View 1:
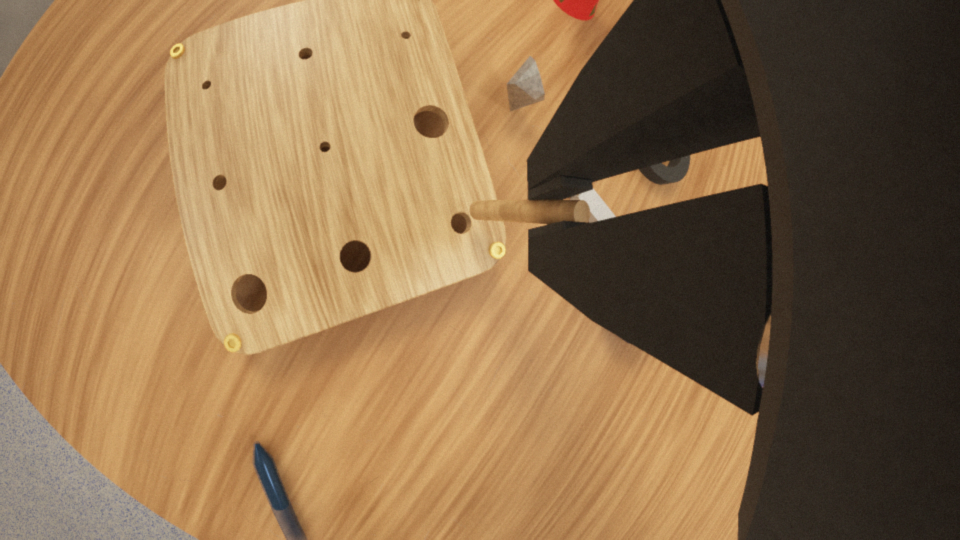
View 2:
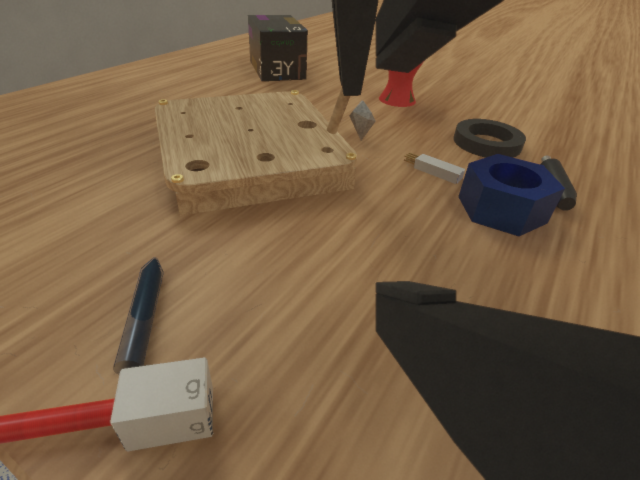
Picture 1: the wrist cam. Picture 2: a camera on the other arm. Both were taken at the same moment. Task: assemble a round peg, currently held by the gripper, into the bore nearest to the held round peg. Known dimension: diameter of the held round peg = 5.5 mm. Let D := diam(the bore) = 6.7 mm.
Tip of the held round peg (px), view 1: [477, 210]
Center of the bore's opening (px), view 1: [461, 222]
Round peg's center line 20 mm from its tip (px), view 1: [525, 211]
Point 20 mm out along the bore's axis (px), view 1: [486, 215]
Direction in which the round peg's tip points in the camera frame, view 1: [-0.58, -0.15, 0.80]
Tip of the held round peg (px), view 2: [331, 130]
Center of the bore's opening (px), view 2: [327, 149]
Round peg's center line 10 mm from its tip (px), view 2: [337, 113]
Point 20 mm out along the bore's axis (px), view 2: [330, 112]
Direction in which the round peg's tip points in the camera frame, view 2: [-0.30, 0.67, 0.68]
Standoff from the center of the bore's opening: 9.2 mm
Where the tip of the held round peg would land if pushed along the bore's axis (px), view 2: [330, 147]
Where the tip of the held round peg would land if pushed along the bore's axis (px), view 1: [466, 213]
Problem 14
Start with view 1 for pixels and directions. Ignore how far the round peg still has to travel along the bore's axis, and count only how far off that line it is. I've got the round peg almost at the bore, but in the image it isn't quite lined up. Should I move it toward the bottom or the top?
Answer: bottom
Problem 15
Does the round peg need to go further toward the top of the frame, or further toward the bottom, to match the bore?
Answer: Further toward the bottom
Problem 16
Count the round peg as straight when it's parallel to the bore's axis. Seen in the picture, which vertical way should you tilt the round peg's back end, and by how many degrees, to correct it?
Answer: Up, 11°
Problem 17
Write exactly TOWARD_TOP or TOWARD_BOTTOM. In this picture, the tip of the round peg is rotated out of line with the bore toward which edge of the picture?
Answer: TOWARD_TOP
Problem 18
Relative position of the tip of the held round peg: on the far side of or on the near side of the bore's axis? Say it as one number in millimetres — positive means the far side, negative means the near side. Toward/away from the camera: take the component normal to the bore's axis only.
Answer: 2.5
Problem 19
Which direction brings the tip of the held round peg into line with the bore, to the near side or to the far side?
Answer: Near side
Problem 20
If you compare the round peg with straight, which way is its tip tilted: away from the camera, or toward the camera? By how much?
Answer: Toward the camera, 11 degrees
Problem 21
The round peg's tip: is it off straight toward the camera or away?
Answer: Toward, by 11°.
